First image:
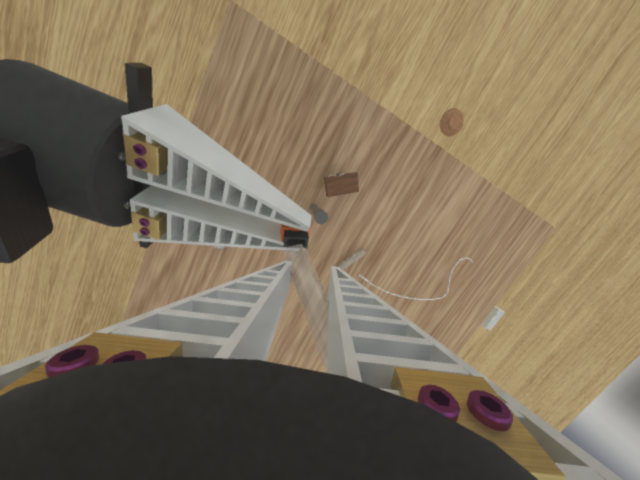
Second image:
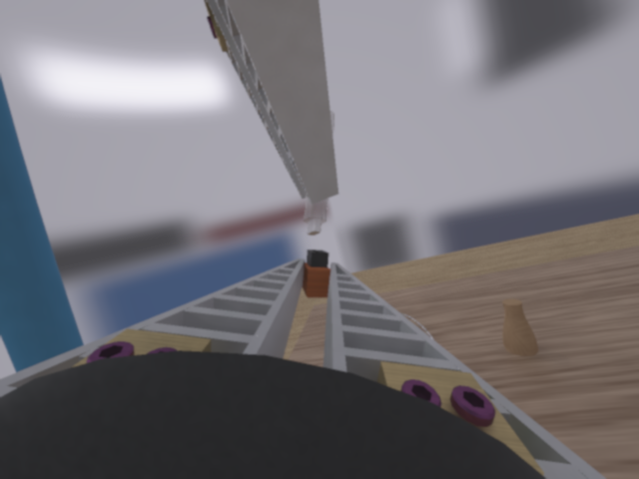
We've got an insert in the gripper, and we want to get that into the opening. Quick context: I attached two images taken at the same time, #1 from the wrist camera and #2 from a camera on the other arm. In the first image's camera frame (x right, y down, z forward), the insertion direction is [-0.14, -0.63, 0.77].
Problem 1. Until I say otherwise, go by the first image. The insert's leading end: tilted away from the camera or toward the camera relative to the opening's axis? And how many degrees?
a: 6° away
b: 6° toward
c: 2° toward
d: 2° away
b
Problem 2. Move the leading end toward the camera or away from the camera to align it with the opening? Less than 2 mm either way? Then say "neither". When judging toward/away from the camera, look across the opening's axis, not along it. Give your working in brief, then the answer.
The first image: leading end at [293, 248], opening at [296, 242]
The second image: leading end at [313, 233], opening at [317, 250]
Let g be the gap along the axis, d the offset away from the first image's camera, and s the offset to the right in the first image
s ≈ -2.1 mm
In the first image it looks 3.3 mm out along the axis: 0.64 g + 0.77 d + 0.01 s = 3.3
In the second image it looks 9.4 mm out along the axis: 1.0 g + 0.03 d + 0.07 s = 9.4
Solving: g = 9.7 mm, d = -3.7 mm
=> away
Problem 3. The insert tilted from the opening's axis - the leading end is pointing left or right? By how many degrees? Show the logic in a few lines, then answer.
Leading end at [293, 248]
50 mm back along its center line: [320, 316]
If it were straight, that would be at [299, 315]
The difference has a component of 21.2 px right
At about 2.01 px/mm, that's 21.2 / 2.01 = 10.5 mm
Its rear end leans asin(10.5 / 50) = 12° that way, so its leading end points left
=> left, 12°
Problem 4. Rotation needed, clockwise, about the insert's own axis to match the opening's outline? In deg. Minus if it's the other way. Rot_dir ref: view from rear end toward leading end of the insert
11
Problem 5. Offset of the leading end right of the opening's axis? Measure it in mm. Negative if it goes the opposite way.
-2.1
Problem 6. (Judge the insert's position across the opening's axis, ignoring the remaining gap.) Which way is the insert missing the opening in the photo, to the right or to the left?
It's missing it to the left.
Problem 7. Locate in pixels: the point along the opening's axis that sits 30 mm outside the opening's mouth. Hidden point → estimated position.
[299, 274]
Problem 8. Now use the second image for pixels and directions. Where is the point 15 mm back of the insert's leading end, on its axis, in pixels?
[316, 207]
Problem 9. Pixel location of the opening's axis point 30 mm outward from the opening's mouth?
[321, 197]
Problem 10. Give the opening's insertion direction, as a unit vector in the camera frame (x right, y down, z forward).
[-0.07, 1.00, 0.03]
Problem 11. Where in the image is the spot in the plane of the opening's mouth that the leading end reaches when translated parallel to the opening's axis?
[312, 251]
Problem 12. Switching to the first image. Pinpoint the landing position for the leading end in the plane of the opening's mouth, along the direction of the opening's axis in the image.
[292, 238]
